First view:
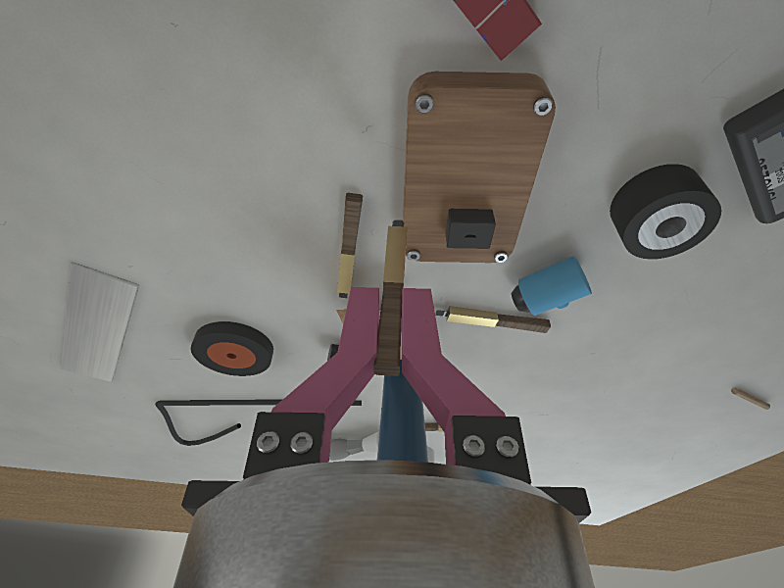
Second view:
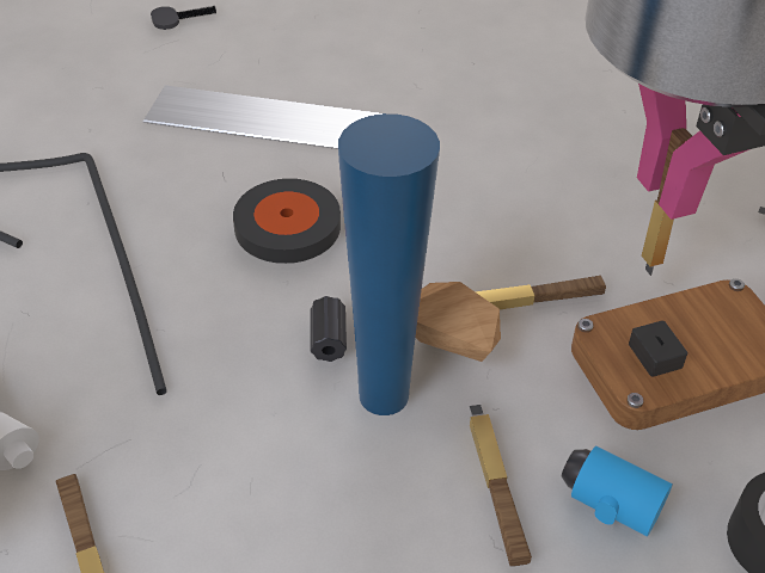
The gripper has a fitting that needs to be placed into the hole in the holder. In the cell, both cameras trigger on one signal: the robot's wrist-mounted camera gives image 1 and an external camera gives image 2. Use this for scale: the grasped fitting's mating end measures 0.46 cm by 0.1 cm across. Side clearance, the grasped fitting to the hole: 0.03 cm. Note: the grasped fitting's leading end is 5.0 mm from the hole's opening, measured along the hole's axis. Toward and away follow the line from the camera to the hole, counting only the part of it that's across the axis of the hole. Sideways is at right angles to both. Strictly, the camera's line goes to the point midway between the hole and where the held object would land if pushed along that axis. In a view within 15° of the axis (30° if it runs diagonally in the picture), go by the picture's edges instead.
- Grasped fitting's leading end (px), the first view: (398, 220)
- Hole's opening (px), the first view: (470, 236)
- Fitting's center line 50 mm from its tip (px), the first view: (390, 319)
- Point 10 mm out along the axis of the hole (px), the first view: (473, 252)
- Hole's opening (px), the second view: (660, 340)
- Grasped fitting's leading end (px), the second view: (649, 272)
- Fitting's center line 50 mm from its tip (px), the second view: (672, 175)
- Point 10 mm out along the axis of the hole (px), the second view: (665, 323)
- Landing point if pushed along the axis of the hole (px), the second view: (646, 281)
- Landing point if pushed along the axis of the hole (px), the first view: (398, 212)
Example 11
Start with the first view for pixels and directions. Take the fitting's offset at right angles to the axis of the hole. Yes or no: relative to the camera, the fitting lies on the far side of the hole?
No
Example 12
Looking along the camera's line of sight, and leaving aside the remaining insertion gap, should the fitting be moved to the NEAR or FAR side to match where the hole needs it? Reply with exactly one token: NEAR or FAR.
FAR
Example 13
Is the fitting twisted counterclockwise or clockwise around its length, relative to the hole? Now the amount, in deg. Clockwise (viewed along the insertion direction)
Unclear from this view: probably between 6.0° clockwise and 22.0° counterclockwise. I'd look again from closer, or from another side.
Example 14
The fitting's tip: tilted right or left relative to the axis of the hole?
Right
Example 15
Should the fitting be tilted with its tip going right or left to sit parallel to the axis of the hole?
Left
